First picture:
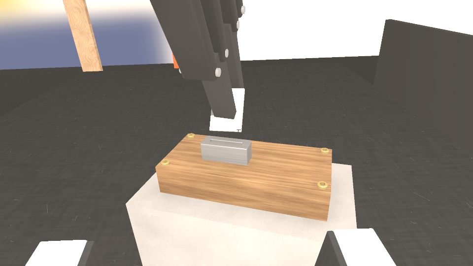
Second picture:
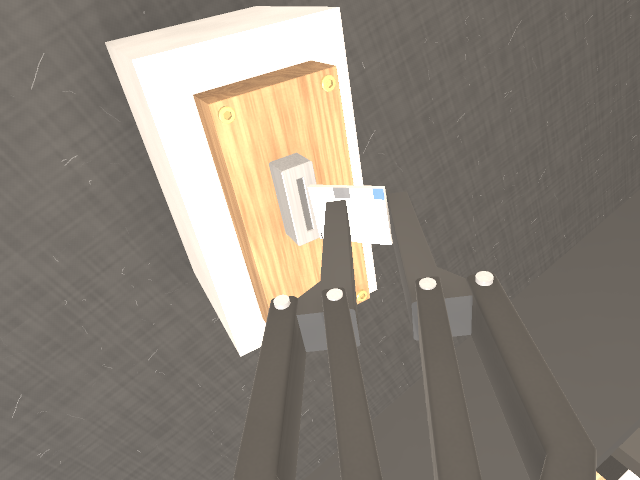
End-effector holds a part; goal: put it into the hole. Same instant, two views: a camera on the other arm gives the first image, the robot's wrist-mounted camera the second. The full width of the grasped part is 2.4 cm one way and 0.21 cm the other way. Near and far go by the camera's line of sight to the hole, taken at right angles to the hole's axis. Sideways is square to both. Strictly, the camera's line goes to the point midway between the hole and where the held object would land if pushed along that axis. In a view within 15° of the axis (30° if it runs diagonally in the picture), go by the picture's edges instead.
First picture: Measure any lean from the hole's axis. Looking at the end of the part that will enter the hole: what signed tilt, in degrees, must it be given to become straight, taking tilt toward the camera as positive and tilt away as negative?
-33.1°
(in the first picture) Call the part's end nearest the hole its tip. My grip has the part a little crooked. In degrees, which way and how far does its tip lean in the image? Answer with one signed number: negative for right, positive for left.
8.4°
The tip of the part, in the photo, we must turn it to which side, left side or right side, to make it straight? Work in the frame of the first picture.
right
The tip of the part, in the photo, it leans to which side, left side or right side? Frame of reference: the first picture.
left
